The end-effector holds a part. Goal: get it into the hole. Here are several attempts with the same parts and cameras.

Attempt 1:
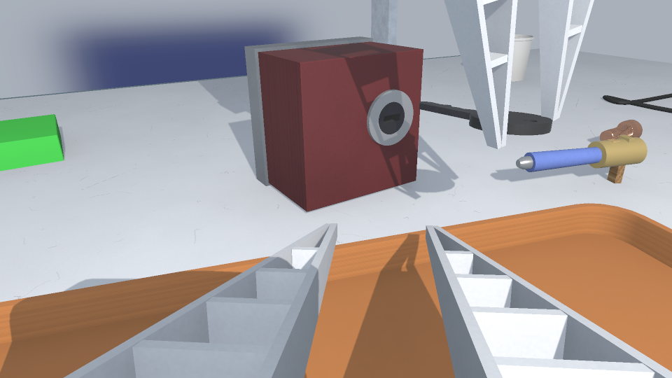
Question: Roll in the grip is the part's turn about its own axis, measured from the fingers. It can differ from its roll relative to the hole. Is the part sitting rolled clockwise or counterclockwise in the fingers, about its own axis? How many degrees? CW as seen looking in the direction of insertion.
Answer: clockwise, 15°
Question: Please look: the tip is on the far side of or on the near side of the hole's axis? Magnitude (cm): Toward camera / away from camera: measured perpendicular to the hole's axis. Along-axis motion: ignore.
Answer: near side, 0.33 cm
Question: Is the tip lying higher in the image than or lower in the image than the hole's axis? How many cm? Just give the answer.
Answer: higher, 0.87 cm
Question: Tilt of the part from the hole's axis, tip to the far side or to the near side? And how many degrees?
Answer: far side, 1°
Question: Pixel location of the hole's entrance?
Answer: (391, 118)
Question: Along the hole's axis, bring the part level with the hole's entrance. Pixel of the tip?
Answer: (392, 96)
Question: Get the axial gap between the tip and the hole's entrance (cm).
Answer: 1.76 cm

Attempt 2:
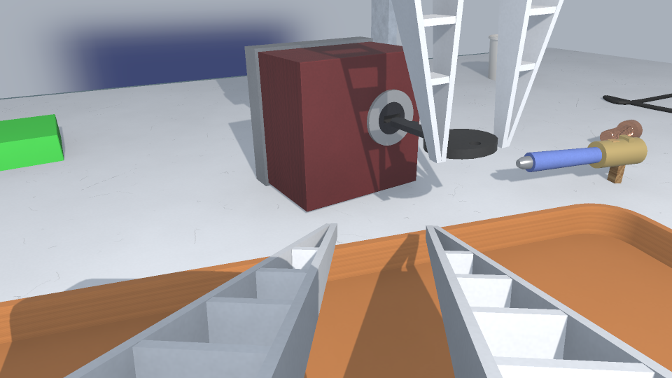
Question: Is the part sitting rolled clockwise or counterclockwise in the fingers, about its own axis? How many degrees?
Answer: 0°
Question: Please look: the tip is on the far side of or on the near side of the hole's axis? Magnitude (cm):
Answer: near side, 0.17 cm
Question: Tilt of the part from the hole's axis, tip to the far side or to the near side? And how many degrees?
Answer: far side, 7°
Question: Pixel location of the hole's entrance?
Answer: (391, 118)
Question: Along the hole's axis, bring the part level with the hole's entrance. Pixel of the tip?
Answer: (388, 118)
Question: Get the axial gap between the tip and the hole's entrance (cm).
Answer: 0.39 cm

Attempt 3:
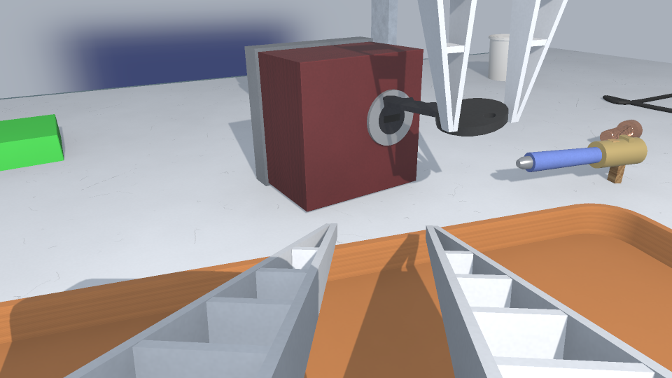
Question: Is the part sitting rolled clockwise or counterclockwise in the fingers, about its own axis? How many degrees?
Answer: counterclockwise, 13°
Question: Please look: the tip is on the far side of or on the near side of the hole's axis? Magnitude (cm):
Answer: near side, 0.71 cm
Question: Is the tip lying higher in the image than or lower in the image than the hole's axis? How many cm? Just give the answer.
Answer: higher, 0.66 cm
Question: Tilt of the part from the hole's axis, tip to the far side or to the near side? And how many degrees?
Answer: near side, 9°
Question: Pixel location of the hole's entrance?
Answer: (391, 118)
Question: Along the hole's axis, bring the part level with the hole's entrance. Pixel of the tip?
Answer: (384, 99)
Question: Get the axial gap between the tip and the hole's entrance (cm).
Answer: 0.04 cm

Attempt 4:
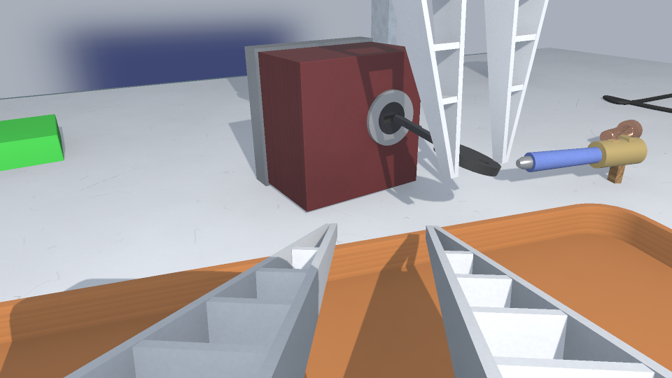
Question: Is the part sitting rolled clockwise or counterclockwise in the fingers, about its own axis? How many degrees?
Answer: clockwise, 19°
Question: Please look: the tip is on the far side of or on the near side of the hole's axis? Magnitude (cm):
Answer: far side, 0.19 cm
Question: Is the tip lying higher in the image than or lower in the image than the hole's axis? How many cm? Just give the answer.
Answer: higher, 0.11 cm
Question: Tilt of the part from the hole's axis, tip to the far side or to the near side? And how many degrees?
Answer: near side, 4°
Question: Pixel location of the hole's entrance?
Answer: (391, 118)
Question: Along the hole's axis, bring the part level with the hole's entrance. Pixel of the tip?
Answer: (395, 117)
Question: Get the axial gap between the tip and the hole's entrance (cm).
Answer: 0.04 cm

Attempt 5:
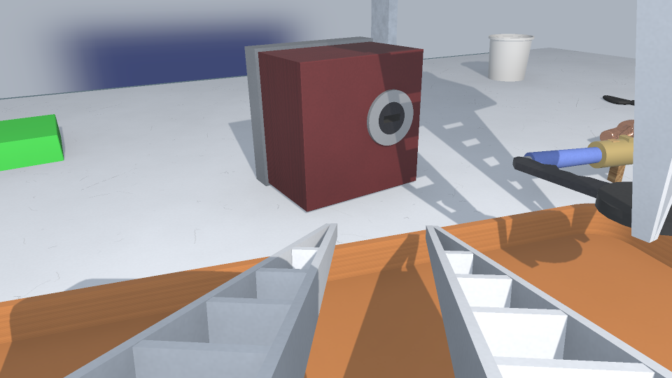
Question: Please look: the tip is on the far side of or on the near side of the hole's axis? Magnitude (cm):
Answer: 0.00 cm
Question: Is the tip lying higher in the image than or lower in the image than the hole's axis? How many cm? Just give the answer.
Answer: 0.00 cm
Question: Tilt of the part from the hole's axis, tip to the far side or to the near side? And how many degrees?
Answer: 0°
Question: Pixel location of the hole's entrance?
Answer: (391, 118)
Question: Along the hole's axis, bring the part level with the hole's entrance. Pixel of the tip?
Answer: (391, 118)
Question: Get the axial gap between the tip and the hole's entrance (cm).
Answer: 6.23 cm

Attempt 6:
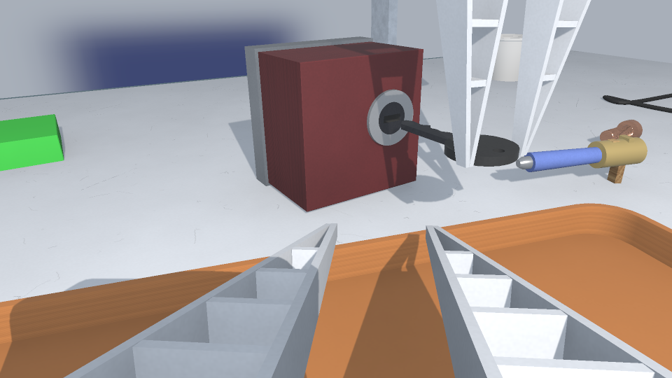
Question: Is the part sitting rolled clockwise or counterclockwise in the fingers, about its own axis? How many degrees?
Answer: counterclockwise, 3°
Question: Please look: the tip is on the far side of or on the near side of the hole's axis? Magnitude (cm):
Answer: far side, 0.01 cm
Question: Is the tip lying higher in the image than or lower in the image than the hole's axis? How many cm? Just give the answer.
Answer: lower, 0.03 cm
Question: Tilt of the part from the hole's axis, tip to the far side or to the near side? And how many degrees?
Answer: 0°
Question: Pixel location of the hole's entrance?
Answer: (391, 118)
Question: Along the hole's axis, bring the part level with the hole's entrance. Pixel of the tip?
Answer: (391, 119)
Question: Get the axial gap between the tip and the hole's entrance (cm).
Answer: 0.79 cm

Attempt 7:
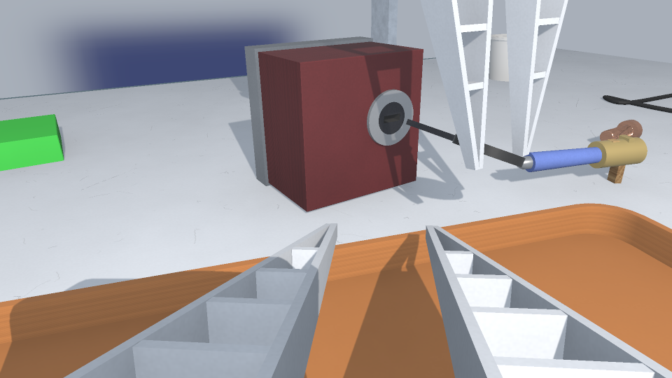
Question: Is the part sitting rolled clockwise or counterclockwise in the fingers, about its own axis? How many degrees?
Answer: clockwise, 23°
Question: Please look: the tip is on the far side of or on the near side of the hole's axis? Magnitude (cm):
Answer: far side, 0.17 cm
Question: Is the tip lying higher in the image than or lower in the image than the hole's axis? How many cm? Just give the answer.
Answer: higher, 0.08 cm
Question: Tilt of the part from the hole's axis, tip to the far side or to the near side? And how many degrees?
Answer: near side, 2°
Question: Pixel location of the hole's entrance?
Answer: (391, 118)
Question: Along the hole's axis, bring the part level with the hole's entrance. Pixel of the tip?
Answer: (395, 117)
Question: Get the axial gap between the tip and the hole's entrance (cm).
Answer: 0.87 cm
